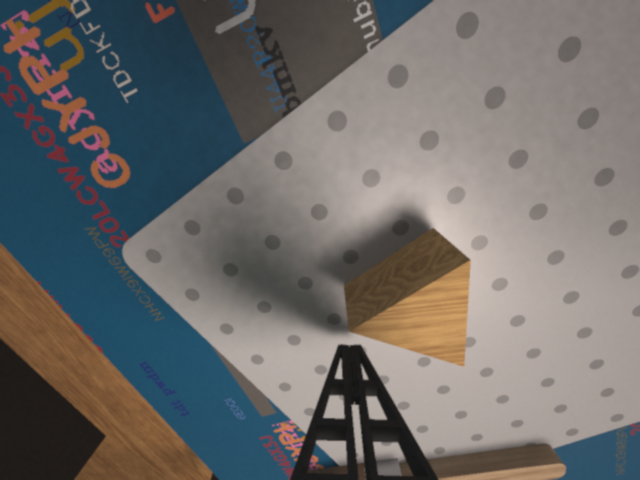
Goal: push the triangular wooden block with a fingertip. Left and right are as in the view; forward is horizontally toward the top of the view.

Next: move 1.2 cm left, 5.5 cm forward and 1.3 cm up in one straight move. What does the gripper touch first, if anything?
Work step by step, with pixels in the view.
Path of the gripper's tip: [349, 348] to [329, 270]
Height above the table: 0.9 cm to 2.2 cm
After 3.0 cm, a finger hits the triangular wooden block at [370, 337].
Answer: The triangular wooden block
